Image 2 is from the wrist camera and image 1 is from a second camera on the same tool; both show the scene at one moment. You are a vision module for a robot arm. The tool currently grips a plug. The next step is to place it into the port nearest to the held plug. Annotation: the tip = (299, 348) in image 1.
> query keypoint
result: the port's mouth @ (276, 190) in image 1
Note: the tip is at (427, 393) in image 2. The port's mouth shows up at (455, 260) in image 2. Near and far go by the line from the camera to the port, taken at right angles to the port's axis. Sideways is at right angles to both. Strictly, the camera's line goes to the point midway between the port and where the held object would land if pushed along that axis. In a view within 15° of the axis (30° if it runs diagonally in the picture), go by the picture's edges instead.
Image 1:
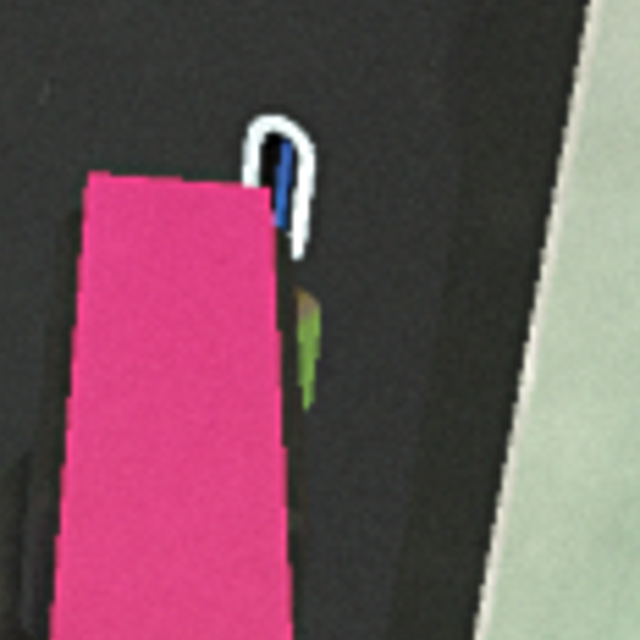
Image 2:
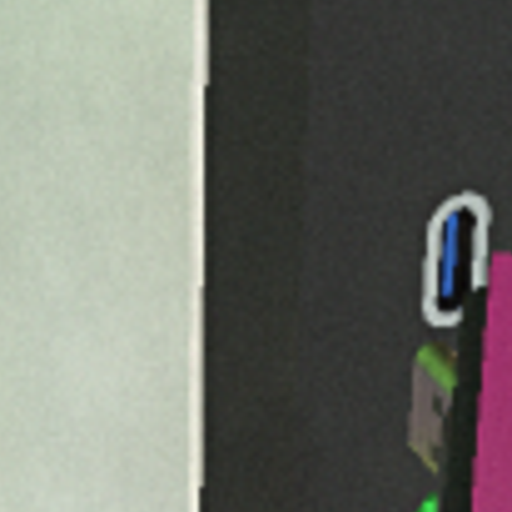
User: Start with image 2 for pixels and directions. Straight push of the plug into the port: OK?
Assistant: Not yet. Move the plug 0.0074 m right and 0.0060 m farther from the camera. Then guide it straight in.
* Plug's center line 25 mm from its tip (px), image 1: (30, 593)
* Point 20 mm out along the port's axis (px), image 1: (83, 339)
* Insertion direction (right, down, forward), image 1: [0.60, -0.30, 0.74]
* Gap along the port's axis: 0.0121 m
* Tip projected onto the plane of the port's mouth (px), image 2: (336, 293)
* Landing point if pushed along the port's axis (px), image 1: (406, 254)
